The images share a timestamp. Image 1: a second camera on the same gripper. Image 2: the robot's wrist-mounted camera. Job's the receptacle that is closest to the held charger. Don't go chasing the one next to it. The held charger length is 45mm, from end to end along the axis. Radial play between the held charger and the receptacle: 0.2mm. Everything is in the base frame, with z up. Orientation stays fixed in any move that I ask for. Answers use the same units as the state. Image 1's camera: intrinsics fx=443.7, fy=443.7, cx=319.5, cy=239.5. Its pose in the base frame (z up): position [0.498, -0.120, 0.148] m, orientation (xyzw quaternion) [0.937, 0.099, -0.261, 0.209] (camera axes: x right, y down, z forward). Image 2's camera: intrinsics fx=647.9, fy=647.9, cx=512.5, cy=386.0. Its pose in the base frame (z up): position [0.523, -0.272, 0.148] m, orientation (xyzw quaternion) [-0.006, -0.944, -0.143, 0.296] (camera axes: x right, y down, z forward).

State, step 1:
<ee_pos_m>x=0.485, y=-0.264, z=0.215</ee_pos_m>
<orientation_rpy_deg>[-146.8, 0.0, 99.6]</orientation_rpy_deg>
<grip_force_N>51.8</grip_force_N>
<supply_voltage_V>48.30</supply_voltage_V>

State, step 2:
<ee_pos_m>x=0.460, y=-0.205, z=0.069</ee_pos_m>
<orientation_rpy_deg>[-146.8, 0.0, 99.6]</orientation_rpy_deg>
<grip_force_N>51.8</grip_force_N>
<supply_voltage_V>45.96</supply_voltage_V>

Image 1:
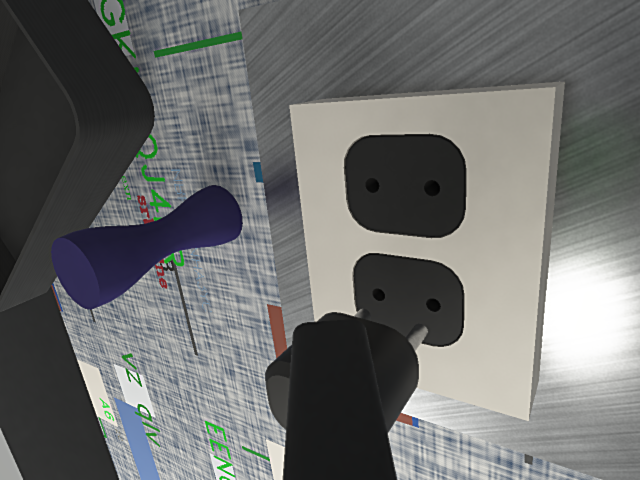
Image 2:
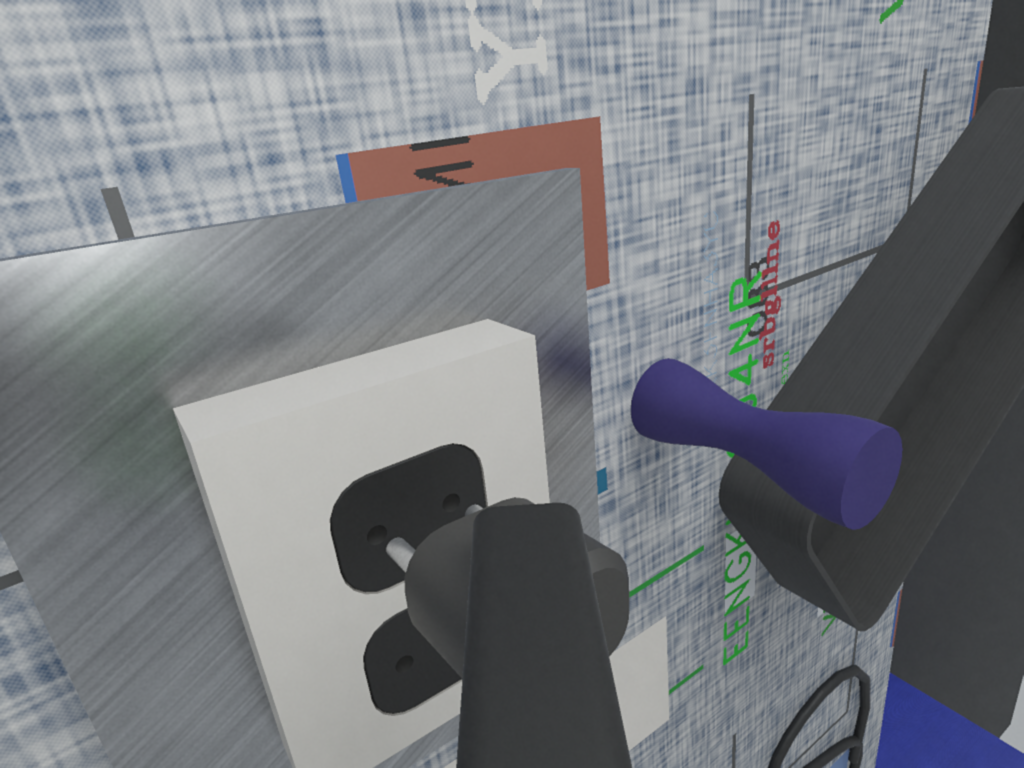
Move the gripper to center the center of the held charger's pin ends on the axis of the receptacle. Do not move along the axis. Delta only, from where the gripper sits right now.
x=0.000, y=0.002, z=0.000

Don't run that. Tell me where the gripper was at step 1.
x=0.485, y=-0.264, z=0.215
